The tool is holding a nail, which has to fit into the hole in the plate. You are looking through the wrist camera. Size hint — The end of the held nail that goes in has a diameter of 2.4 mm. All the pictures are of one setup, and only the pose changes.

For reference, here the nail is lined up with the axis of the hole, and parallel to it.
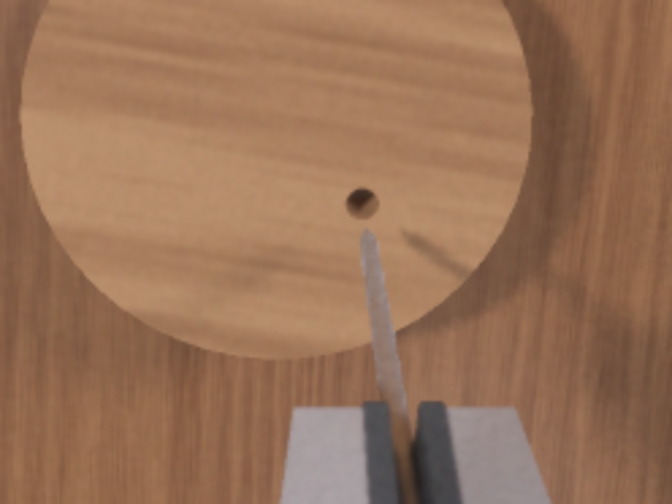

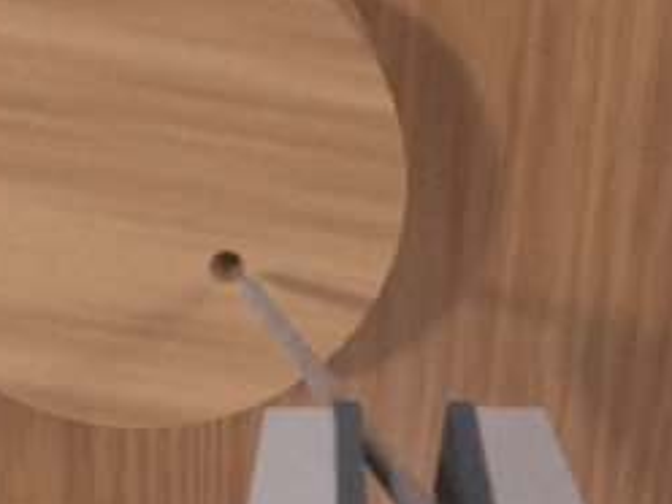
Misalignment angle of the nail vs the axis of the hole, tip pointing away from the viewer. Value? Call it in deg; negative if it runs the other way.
14
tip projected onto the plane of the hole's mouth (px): (242, 265)

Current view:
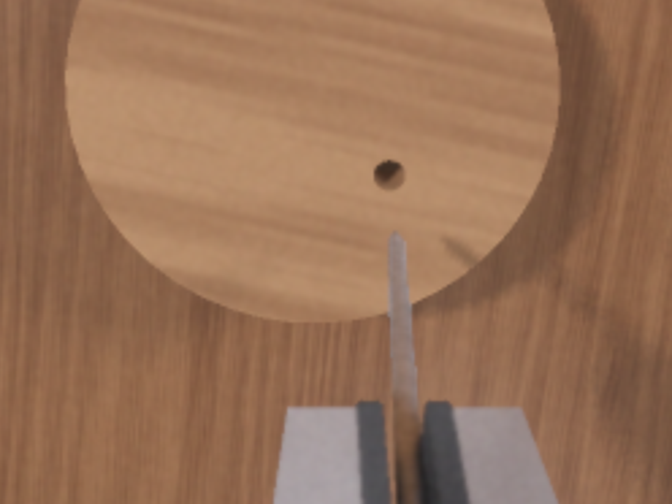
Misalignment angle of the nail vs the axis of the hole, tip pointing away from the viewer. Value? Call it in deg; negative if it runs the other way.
1
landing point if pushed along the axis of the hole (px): (388, 194)

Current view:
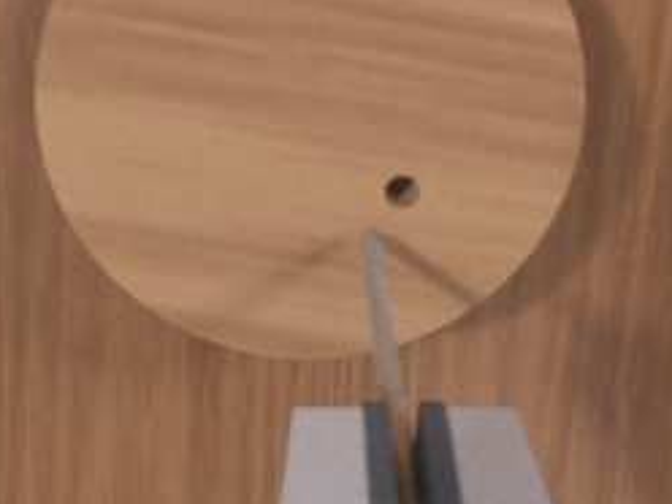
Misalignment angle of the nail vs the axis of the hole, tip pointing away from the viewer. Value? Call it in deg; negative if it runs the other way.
0
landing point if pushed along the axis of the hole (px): (365, 225)

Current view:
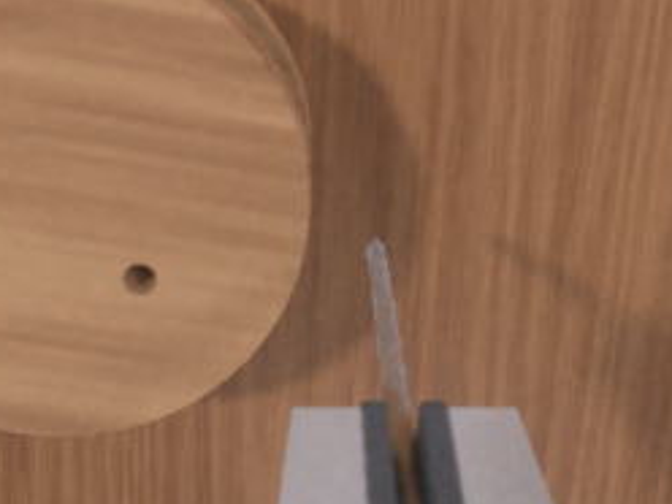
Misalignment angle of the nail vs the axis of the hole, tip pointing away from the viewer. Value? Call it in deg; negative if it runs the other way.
2
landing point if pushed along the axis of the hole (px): (372, 227)

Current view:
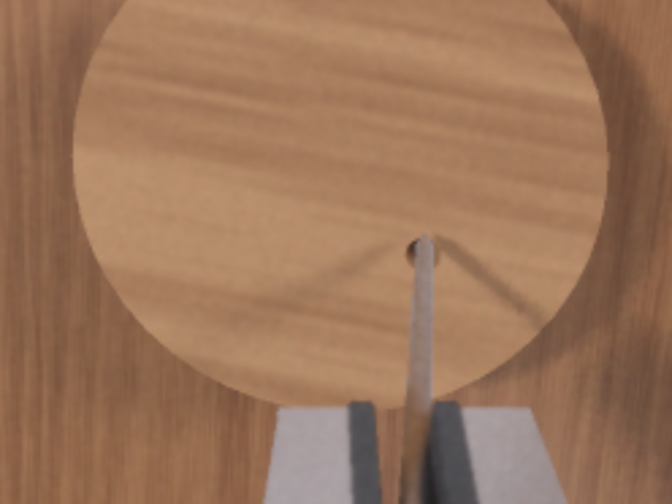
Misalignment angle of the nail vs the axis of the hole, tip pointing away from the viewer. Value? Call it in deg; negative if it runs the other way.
2
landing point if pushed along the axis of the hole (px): (424, 227)

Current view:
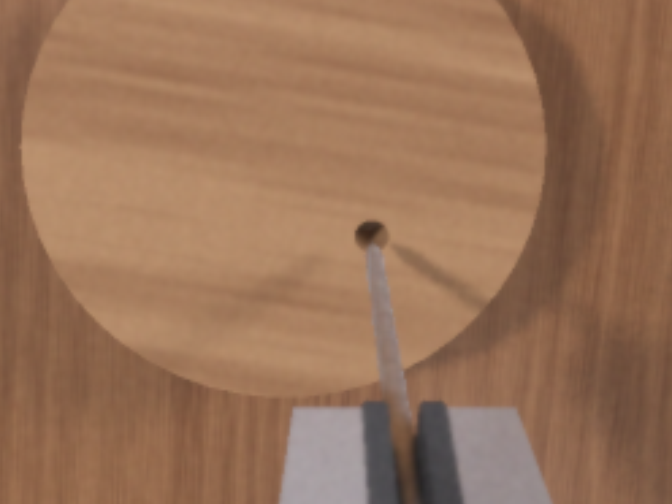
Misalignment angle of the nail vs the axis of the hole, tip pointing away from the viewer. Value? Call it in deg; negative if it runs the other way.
2
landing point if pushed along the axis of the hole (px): (369, 229)

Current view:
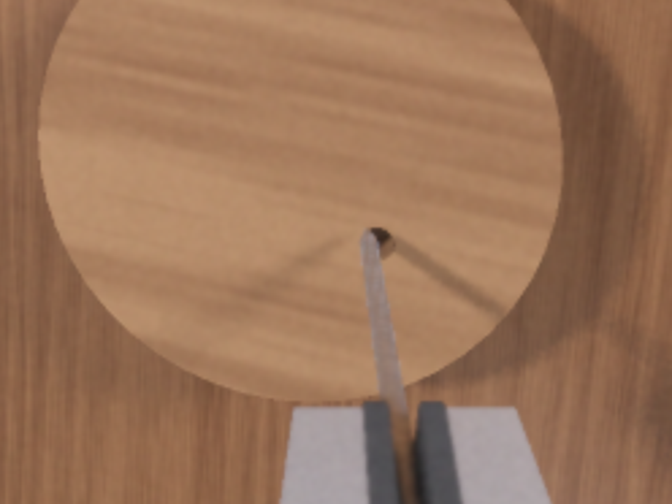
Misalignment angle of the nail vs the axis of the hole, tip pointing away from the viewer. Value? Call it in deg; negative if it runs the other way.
-1
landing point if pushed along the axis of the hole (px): (366, 223)
